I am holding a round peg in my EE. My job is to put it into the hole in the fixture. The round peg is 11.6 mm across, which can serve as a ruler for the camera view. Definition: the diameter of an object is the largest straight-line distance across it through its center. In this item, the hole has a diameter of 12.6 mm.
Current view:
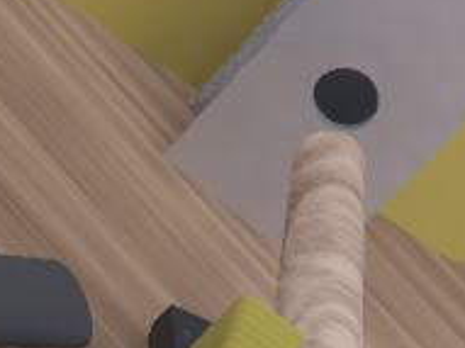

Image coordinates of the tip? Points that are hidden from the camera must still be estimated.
(329,162)

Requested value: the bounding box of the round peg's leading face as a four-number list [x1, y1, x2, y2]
[293, 130, 364, 193]

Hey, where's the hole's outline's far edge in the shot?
(336,129)

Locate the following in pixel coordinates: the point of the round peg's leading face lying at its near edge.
(338,132)

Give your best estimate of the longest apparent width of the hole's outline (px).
68

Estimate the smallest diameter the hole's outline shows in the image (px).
62

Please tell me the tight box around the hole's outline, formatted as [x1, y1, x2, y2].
[311, 68, 379, 130]

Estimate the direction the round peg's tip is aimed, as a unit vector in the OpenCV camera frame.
[-0.14, -0.42, 0.90]

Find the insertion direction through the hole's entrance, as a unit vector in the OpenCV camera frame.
[-0.06, -0.35, 0.93]

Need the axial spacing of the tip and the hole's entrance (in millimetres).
30

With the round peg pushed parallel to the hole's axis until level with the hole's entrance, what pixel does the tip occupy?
(346,101)

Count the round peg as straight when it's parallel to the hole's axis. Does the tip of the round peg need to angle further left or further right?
Further right

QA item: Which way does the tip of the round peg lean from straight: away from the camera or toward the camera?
The tip leans 2.8° toward the camera.

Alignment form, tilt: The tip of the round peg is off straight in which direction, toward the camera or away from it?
The tip is off straight by 2.8° toward the camera.
